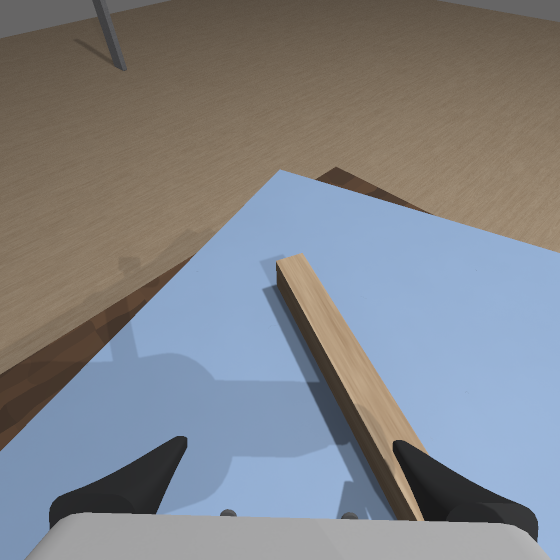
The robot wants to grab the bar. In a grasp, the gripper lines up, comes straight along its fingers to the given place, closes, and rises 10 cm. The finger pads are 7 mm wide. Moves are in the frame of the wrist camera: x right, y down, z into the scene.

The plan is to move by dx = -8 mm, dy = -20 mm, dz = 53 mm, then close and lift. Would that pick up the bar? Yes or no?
No
